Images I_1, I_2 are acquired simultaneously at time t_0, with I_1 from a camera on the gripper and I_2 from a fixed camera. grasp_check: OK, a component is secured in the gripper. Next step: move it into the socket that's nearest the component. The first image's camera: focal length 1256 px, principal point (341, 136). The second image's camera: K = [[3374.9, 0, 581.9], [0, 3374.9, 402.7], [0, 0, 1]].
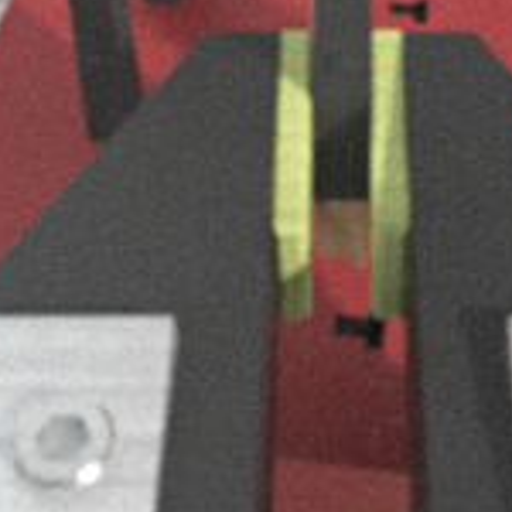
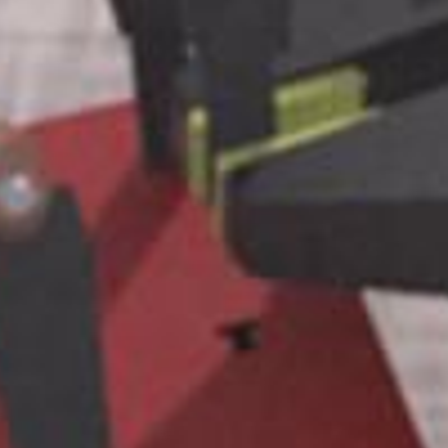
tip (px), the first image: (341, 247)
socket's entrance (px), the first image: (359, 327)
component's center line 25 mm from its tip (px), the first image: (341, 11)
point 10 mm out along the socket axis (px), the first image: (362, 252)
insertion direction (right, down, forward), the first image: [-0.01, 0.73, 0.69]
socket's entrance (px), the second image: (240, 337)
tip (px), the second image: (249, 269)
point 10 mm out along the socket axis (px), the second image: (232, 274)
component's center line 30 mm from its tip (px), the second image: (237, 57)
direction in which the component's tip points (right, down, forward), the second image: [-0.04, 0.65, 0.76]
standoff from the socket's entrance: 11.9 mm
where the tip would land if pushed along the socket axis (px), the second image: (258, 345)
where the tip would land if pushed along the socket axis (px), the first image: (339, 338)
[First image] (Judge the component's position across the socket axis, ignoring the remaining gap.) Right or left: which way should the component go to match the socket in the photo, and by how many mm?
Right, 1.7 mm
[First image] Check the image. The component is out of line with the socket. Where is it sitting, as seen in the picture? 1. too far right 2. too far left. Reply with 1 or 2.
2
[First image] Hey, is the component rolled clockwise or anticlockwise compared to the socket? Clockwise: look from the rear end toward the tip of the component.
anticlockwise
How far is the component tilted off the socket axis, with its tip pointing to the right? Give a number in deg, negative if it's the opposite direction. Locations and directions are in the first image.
+1
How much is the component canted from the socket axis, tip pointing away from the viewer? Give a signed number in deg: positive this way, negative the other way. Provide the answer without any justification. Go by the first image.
+2
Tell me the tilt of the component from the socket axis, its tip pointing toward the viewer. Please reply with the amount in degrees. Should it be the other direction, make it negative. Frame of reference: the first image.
-2
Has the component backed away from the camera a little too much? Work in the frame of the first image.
No
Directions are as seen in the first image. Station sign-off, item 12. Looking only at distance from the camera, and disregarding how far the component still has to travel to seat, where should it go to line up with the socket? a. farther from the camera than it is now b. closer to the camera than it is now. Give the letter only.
a
